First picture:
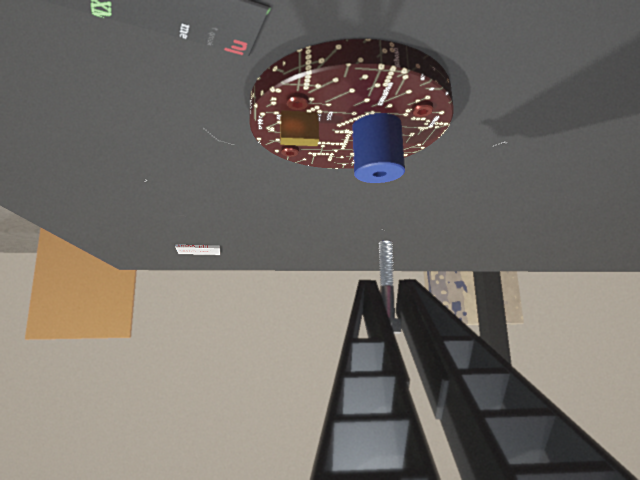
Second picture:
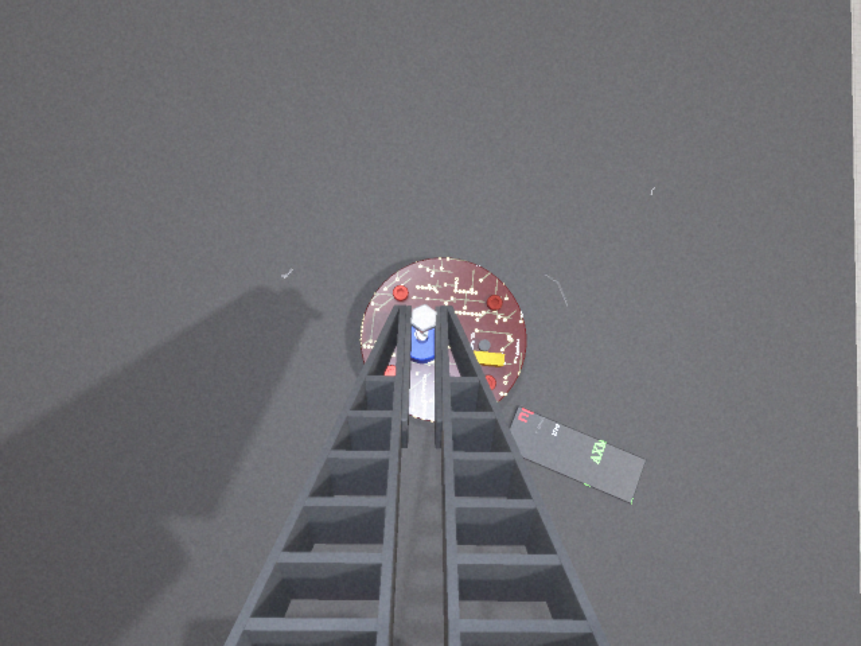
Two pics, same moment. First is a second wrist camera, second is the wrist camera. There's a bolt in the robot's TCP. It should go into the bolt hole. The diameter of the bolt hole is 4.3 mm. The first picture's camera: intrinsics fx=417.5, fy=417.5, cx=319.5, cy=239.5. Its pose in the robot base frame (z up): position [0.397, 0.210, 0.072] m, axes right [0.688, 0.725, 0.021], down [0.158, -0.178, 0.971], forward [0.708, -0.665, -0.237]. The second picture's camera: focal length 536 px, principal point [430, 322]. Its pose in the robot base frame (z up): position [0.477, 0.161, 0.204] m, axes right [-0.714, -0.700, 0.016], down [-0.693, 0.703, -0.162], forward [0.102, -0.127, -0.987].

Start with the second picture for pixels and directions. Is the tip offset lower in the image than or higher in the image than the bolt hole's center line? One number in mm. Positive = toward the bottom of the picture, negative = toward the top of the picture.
2

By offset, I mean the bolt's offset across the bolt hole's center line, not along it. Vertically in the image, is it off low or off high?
Low
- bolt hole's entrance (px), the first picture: [379, 174]
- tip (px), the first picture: [385, 241]
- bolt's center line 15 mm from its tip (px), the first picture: [387, 295]
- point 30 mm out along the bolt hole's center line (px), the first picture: [385, 273]
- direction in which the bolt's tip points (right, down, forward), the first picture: [0.01, -0.98, 0.21]
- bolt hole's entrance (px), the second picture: [422, 337]
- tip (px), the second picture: [421, 333]
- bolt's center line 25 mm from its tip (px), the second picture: [423, 317]
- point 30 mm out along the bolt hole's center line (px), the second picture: [422, 323]
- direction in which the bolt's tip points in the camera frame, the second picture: [-0.04, 0.19, 0.98]
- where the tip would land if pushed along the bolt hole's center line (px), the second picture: [421, 342]
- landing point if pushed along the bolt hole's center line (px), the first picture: [381, 171]

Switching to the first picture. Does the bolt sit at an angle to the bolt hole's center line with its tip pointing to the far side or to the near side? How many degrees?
near side, 1°
